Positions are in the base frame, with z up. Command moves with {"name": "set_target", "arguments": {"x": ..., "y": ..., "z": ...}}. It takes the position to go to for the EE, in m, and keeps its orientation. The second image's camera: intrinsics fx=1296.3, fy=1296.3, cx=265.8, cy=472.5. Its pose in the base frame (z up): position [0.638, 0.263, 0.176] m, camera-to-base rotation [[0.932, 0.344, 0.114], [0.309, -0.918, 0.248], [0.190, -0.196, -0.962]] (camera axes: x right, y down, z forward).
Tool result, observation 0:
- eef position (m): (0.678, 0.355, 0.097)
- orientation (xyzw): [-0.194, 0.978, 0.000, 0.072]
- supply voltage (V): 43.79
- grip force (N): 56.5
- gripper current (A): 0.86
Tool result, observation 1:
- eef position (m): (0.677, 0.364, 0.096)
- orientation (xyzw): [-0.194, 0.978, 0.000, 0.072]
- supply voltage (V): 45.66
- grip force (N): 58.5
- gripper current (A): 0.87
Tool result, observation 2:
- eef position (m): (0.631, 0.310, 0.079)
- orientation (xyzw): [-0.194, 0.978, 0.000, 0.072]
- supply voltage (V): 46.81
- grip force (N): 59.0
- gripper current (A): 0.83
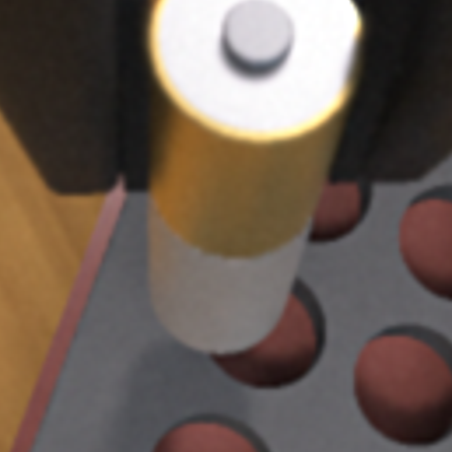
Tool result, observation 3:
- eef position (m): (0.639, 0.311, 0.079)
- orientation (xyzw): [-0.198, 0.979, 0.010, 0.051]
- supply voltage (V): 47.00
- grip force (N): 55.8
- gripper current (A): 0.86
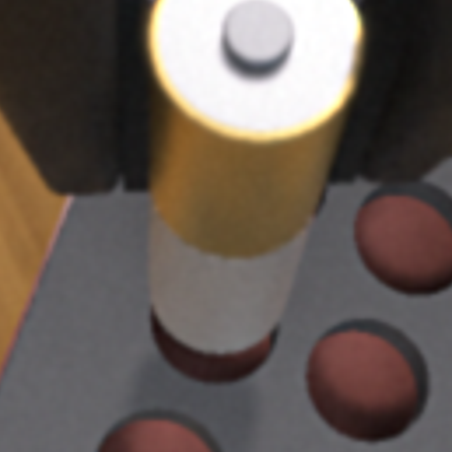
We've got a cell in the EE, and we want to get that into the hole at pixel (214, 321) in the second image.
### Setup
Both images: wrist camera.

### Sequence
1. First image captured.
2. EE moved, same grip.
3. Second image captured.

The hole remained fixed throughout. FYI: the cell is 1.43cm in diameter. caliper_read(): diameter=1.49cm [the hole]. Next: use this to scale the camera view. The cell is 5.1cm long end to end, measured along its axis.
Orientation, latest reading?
[-0.198, 0.979, 0.010, 0.051]
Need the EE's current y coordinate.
0.311
